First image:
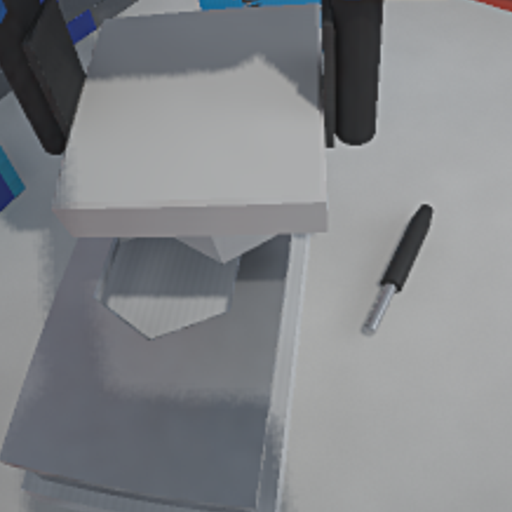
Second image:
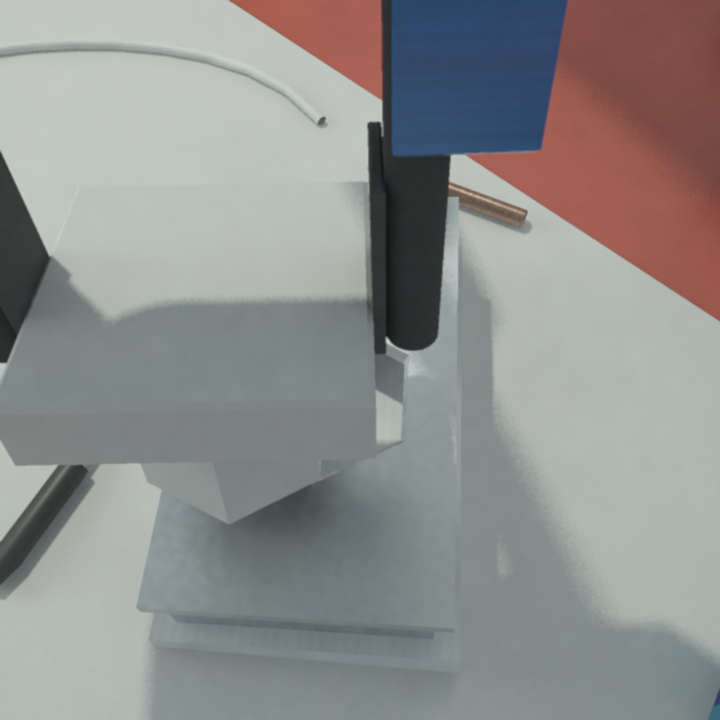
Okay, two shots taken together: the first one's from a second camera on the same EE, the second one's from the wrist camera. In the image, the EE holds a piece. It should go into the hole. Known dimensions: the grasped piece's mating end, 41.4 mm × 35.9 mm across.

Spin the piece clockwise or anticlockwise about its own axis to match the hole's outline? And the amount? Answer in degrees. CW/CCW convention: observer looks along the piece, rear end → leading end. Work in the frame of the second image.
5° clockwise
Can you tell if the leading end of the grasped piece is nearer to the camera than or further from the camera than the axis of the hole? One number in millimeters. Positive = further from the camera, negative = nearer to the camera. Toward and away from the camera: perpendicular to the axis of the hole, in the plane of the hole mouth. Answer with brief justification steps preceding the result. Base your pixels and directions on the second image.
The second image: leading end at x=239, y=442, hole at x=322, y=393
The first image: leading end at x=227, y=199, hole at x=168, y=270
Let g be the gap along the axis, d the offset away from the second image's camera, and s the offset to the right in the second image
s ≈ -21.2 mm
In the second image it looks -7.6 mm out along the axis: 0.49 g + 0.86 d + 0.1 s = -7.6
In the first image it looks 13.7 mm out along the axis: 0.62 g - 0.78 d + 0.12 s = 13.7
Solving: g = 10.6 mm, d = -12.4 mm
Answer: -12.4
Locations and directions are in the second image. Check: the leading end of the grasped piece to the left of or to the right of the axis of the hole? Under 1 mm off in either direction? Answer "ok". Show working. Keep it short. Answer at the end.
Leading end at x=239, y=442, hole at x=322, y=393
Gap along the axis ≈ 10.6 mm
Pushed straight in, it lands at x=247, y=462
Its miss has a component of 91.2 px to the left
Scale that way ≈ 4.3 px/mm
Offset = 91.2 / 4.3 = 21.2 mm
Answer: Left
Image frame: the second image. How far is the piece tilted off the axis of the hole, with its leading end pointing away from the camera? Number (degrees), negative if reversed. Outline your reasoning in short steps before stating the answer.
If it were straight, the piece would be seen about 28° from end-on
It's seen about 38° from end-on
Its rear end leans 38 - 28 = 10° further from the camera, so its leading end points nearer to the camera
Answer: -10
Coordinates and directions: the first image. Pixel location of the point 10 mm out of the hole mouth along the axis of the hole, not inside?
x=160, y=249
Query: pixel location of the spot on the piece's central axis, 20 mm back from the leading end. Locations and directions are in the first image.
x=215, y=160
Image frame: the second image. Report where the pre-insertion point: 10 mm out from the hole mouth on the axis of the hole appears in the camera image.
x=319, y=371
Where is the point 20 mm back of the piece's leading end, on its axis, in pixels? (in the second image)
x=226, y=381
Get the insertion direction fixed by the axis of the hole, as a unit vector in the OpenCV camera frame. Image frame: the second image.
[0.04, 0.52, 0.85]
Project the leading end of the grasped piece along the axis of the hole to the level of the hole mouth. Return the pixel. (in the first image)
x=232, y=223
